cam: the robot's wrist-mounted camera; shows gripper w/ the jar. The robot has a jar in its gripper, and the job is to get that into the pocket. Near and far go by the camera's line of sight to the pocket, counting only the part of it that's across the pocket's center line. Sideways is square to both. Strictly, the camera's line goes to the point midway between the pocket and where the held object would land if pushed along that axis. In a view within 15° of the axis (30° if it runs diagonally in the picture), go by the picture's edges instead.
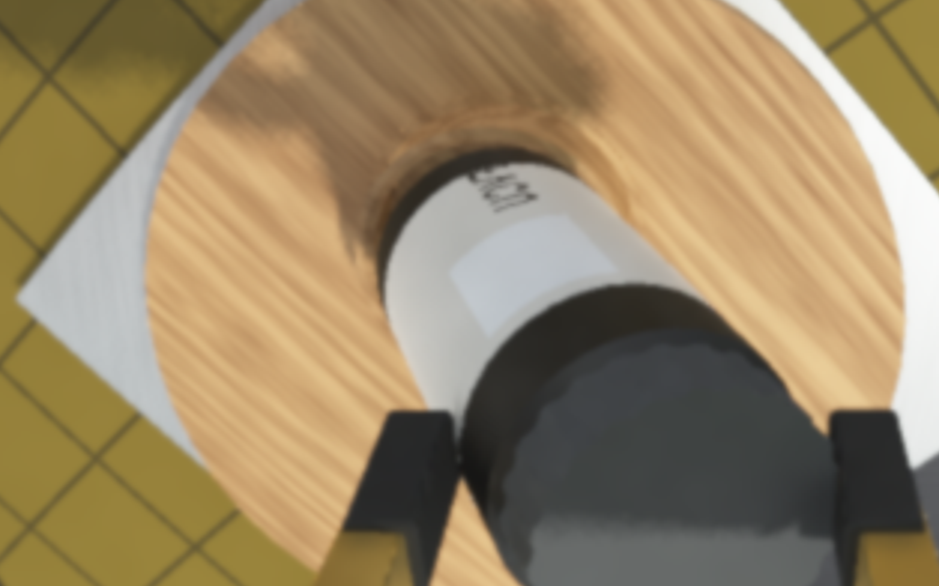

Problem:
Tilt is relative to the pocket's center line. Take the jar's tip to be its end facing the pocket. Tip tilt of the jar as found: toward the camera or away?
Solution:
As found, the tip is tilted 10° away from the camera.
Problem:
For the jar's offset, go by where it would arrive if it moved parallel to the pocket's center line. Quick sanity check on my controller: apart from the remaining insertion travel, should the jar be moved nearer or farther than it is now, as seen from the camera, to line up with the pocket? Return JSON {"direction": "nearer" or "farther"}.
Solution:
{"direction": "farther"}
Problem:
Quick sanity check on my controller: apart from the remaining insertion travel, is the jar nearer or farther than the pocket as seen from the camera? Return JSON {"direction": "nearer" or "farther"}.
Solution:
{"direction": "nearer"}
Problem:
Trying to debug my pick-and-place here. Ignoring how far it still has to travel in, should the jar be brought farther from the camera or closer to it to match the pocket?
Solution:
Farther
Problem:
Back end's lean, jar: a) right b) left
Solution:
a
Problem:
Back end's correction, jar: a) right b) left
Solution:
b
